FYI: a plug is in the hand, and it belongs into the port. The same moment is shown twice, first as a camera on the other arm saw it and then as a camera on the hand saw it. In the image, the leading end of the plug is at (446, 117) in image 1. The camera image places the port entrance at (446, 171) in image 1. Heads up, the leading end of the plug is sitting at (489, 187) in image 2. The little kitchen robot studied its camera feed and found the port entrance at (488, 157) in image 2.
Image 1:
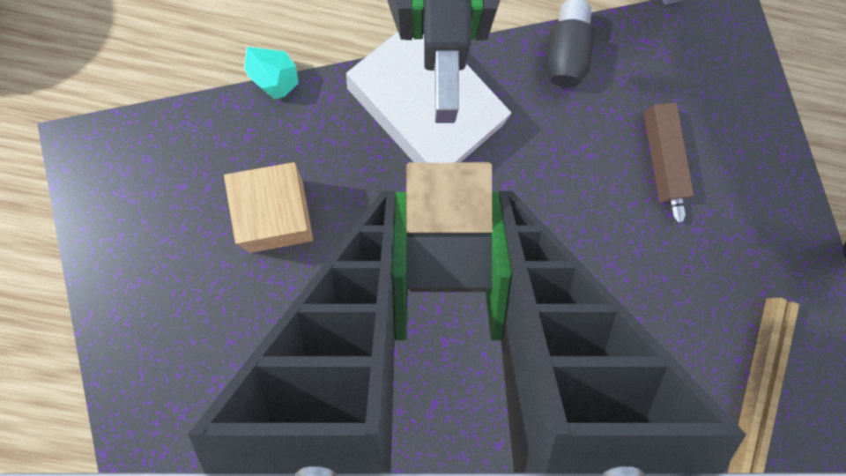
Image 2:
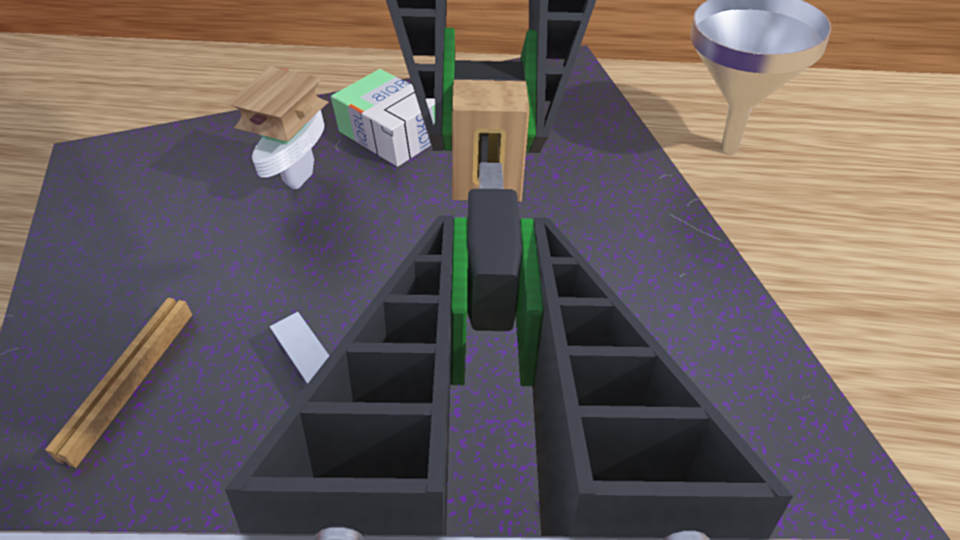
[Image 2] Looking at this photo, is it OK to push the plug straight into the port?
Yes. It's lined up and straight, so slide it straight in.
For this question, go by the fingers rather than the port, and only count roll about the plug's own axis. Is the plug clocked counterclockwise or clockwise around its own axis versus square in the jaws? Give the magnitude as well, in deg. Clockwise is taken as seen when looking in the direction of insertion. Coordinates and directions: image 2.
0°
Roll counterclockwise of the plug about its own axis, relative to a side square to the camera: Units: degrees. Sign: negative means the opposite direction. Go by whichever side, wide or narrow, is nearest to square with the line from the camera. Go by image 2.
-4
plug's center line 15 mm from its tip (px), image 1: (446, 45)
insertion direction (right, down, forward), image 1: [0.00, 1.00, -0.05]
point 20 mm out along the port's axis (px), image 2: (490, 212)
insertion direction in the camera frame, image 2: [0.00, -0.64, 0.77]
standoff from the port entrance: 11 mm
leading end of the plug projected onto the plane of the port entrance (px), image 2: (488, 157)
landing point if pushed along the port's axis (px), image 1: (446, 171)
